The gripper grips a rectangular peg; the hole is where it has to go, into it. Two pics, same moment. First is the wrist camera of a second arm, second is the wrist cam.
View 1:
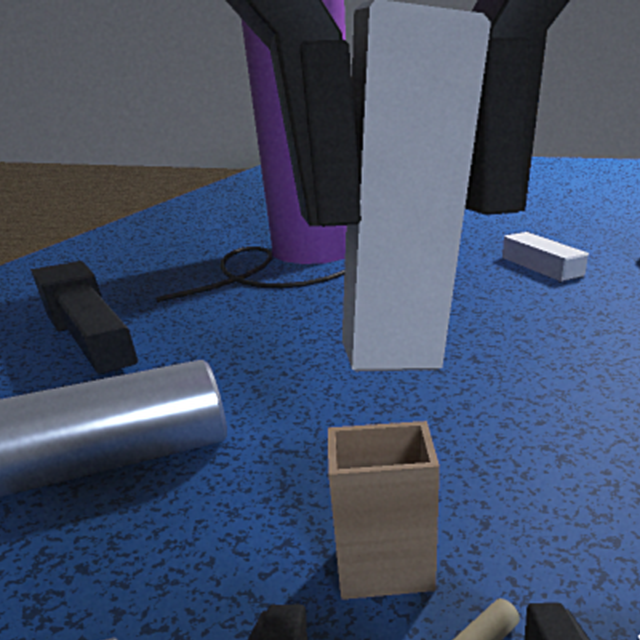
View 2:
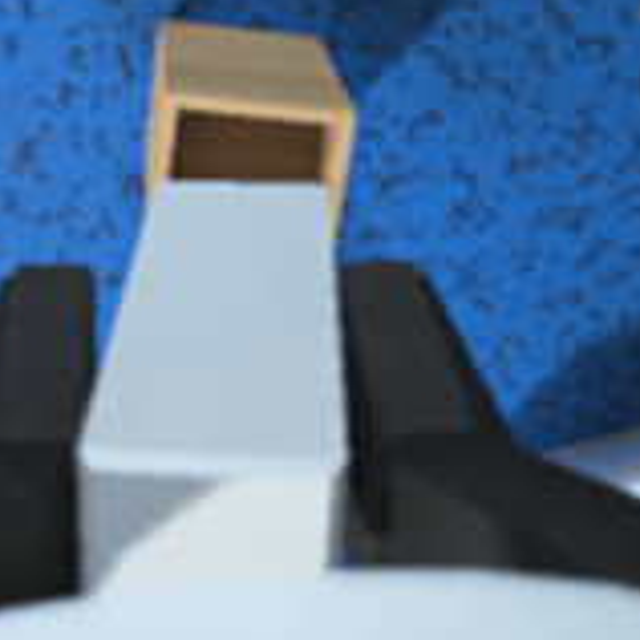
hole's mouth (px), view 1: (380, 446)
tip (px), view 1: (390, 358)
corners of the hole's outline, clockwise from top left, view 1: (335, 431), (420, 425), (430, 462), (336, 469)
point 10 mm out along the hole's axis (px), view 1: (379, 406)
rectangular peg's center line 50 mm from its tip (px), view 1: (416, 60)
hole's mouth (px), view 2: (250, 175)
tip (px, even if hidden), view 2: (240, 238)
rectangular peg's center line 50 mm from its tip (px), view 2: (214, 492)
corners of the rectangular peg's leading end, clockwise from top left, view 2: (167, 186), (316, 191), (312, 287), (166, 283)
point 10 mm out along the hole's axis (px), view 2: (256, 204)
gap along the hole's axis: 21 mm
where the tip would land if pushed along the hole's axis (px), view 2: (229, 172)
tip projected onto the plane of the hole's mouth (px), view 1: (392, 445)

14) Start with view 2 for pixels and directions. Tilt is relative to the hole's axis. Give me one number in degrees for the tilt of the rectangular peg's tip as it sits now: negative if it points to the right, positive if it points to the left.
-6°

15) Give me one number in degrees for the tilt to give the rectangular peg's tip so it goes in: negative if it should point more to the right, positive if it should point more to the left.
+6°

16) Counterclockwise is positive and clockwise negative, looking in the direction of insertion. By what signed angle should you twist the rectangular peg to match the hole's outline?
-7°

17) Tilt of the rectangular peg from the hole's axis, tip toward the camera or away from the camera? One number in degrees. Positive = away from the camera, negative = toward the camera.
+2
